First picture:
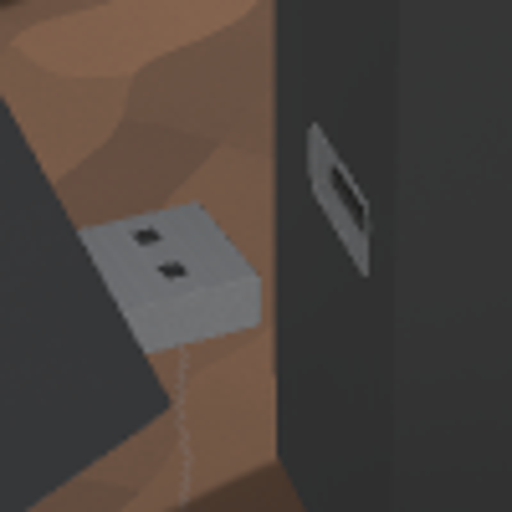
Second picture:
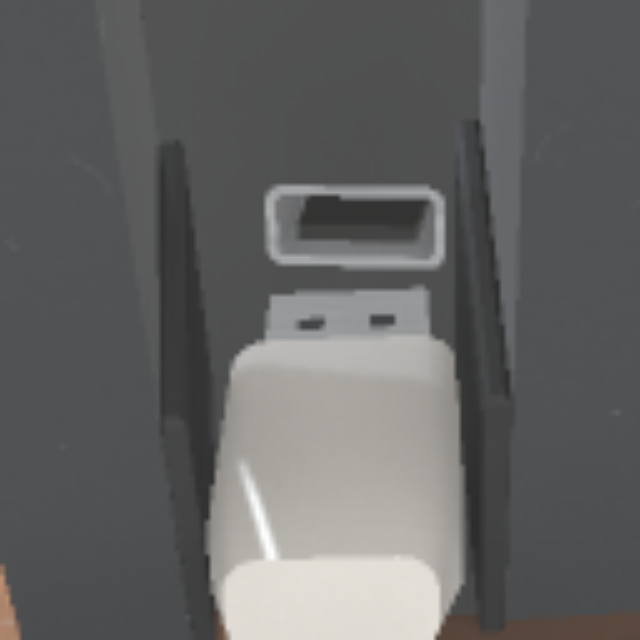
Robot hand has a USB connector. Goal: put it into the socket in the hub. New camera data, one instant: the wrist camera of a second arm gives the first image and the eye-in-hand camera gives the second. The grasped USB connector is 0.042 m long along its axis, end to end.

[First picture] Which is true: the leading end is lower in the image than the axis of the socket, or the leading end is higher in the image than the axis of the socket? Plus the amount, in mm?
3.3 mm lower
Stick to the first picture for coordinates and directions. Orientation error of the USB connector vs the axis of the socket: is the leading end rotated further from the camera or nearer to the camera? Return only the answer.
Further
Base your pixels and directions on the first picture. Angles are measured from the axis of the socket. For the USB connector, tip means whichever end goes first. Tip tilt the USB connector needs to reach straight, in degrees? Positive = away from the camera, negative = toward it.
-5°
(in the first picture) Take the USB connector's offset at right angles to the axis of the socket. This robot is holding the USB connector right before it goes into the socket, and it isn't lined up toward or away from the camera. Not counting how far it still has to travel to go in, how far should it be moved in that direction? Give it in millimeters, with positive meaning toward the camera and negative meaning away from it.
+1.3 mm
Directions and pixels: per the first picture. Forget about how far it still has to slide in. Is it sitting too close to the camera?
No
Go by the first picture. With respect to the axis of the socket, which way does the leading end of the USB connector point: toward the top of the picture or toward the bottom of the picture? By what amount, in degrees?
4° up
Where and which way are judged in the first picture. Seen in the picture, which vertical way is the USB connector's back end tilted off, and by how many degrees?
Down, 4°
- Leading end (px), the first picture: (230,261)
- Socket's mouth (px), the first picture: (339,198)
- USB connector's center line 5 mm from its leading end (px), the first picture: (169,277)
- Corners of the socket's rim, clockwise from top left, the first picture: (314,128), (366,211), (366,270), (314,184)
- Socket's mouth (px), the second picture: (355,226)
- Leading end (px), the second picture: (350,317)
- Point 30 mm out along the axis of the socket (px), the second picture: (294,402)
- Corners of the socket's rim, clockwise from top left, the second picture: (275,194), (435,197), (435,259), (277,255)
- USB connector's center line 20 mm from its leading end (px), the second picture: (342,441)
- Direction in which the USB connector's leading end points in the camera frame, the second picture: [0.08, -0.56, 0.82]
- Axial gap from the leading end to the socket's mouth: 9.1 mm
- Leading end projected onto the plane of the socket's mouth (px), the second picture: (366,267)
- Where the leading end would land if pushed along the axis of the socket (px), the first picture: (342,241)
